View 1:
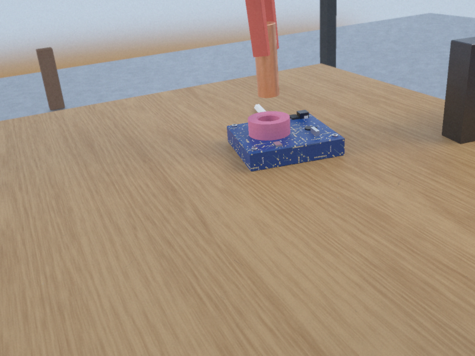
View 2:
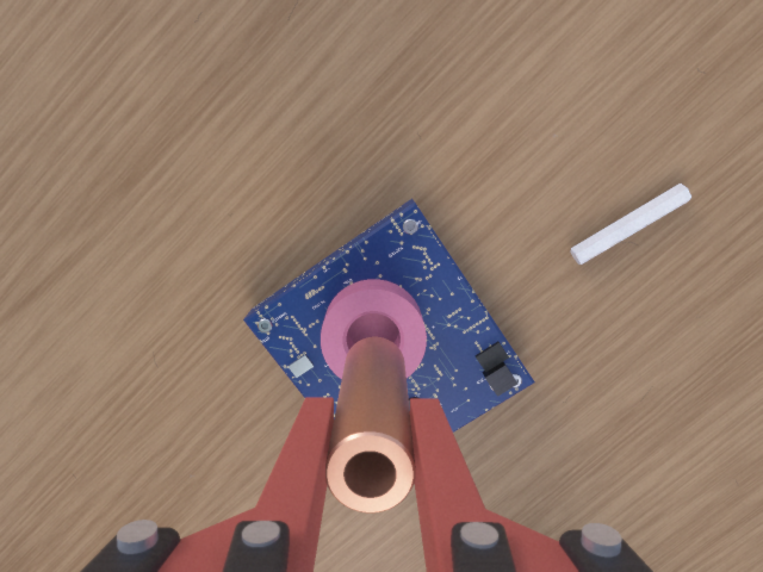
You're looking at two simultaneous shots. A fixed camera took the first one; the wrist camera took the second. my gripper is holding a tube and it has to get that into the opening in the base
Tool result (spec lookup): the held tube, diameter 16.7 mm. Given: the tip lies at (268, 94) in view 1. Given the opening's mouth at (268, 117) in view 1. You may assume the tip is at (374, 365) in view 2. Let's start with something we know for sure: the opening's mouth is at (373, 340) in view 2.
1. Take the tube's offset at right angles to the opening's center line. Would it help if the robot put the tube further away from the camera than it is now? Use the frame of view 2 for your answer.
No

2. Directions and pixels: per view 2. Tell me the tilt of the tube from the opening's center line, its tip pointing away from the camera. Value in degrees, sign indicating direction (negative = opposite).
+1

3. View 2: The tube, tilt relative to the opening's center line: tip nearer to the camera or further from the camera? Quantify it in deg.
Further, 1 degree

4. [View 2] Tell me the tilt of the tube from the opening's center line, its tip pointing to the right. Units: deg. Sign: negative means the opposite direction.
+1

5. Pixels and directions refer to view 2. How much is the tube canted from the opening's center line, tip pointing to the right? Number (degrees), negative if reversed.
+1
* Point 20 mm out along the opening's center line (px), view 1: (267, 92)
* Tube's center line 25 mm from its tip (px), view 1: (266, 62)
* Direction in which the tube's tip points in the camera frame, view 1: [0.09, 0.90, 0.42]
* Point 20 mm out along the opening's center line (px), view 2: (373, 365)
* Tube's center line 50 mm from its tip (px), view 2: (370, 463)
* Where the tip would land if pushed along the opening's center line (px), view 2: (374, 342)
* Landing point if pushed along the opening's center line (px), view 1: (269, 117)
